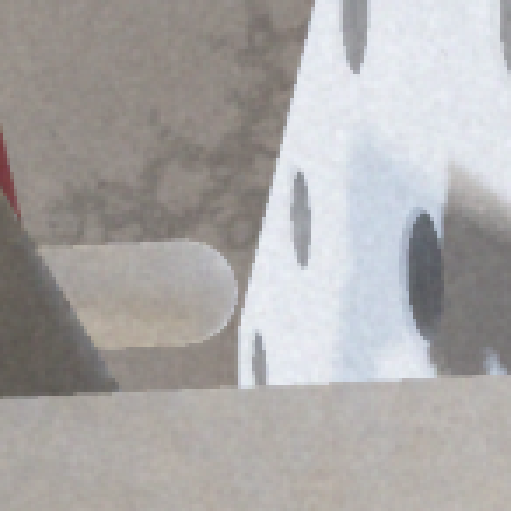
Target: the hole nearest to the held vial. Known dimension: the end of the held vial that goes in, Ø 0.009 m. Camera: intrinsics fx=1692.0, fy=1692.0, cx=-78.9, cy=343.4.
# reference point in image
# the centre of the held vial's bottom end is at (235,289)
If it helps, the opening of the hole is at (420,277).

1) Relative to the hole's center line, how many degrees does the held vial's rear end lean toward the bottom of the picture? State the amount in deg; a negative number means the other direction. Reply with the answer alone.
0

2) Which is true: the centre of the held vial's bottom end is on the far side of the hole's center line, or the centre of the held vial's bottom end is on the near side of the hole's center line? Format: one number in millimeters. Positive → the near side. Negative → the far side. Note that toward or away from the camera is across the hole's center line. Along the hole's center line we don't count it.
0.5

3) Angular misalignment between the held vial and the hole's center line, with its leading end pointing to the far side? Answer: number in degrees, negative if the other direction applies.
0

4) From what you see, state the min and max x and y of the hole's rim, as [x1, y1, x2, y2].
[401, 212, 441, 342]

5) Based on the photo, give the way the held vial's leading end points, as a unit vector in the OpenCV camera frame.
[1.00, -0.05, 0.01]

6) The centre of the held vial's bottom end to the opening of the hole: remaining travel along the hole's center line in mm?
16.3 mm

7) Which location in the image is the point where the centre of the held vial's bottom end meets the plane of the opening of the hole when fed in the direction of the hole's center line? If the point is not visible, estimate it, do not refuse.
(422,280)

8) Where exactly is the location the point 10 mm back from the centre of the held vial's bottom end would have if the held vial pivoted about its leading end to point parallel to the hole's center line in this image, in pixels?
(119,295)
